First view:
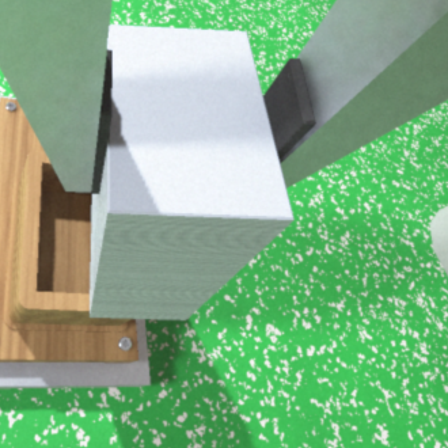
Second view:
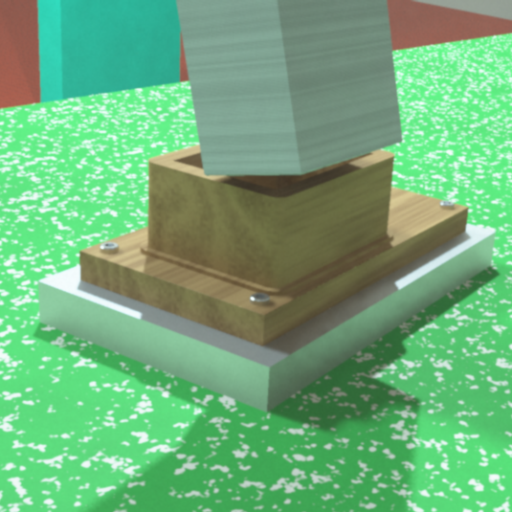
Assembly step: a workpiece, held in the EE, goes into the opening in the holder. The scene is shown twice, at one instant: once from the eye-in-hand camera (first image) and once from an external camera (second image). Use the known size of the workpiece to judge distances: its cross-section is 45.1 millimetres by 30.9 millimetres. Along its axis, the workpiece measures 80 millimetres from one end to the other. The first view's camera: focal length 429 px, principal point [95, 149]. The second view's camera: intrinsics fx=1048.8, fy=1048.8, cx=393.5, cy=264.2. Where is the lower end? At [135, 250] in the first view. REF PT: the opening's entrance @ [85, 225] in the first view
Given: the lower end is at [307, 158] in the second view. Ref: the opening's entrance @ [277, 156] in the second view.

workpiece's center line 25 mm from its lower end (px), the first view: [145, 221]
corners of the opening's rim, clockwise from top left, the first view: [41, 162], [125, 172], [134, 296], [36, 291]
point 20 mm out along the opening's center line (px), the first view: [102, 202]
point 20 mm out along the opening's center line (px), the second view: [281, 85]
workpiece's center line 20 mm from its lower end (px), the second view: [296, 81]
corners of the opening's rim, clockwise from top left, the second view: [172, 160], [278, 129], [373, 153], [275, 189]
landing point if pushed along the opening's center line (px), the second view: [306, 177]
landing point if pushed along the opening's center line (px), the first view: [129, 255]
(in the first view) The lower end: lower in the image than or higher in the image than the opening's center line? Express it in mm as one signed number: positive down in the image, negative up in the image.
9.3
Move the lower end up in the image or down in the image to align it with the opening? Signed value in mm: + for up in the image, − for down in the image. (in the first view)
9.3
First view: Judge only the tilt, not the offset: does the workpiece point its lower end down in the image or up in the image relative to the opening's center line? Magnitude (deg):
0 degrees
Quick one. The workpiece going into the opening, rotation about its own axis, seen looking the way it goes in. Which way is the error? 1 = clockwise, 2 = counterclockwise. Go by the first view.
1
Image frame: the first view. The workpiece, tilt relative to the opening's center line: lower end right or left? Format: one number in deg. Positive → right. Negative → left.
14
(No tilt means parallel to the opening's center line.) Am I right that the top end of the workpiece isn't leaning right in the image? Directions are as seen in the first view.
Yes
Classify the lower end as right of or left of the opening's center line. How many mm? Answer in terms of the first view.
right, 16.6 mm
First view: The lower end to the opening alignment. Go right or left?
left
